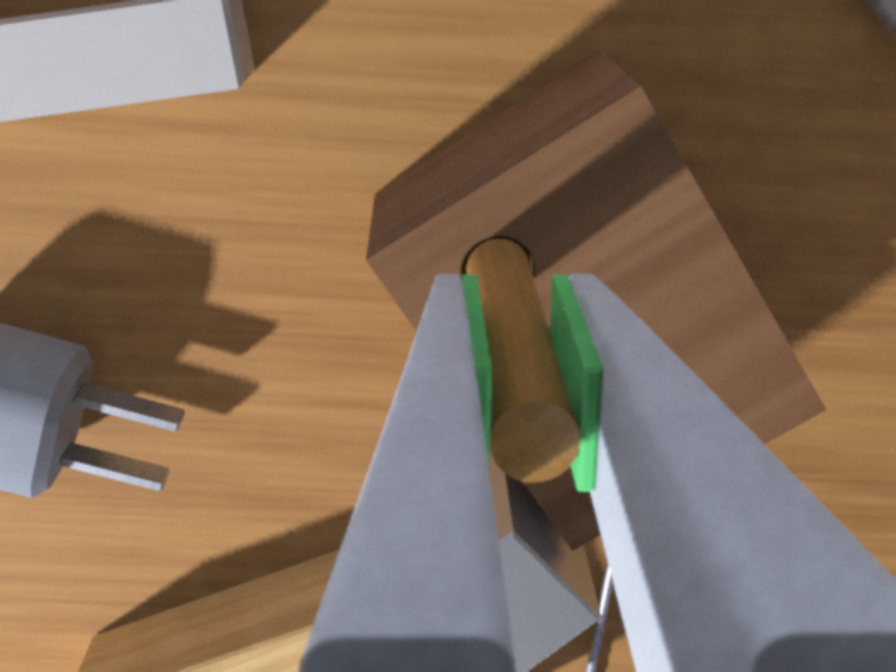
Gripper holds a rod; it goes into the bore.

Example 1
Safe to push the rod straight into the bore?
Yes. It's lined up and straight, so push it straight in.
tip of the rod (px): (498, 268)
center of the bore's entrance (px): (498, 271)
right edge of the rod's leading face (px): (528, 262)
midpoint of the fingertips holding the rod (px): (512, 326)
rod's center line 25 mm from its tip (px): (511, 331)
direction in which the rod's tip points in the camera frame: [-0.03, -0.37, 0.93]
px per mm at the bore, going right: 6.7
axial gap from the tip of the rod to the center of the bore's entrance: 0.2 mm
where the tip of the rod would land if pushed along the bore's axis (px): (498, 268)
